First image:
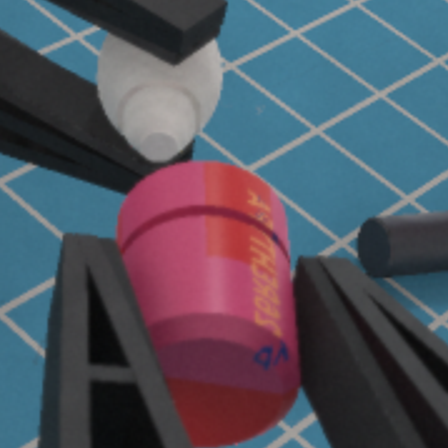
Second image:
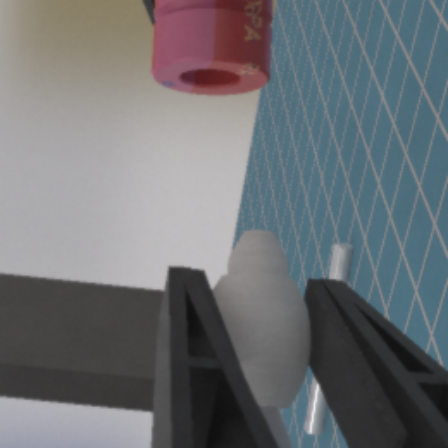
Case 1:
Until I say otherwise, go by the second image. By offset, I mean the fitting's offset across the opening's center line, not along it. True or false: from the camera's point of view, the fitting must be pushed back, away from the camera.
True
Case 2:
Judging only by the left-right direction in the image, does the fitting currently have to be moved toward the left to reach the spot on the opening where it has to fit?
Yes
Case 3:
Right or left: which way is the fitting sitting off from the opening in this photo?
right
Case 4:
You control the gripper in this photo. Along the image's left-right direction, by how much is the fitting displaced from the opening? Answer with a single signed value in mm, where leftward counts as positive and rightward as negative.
-7.7 mm
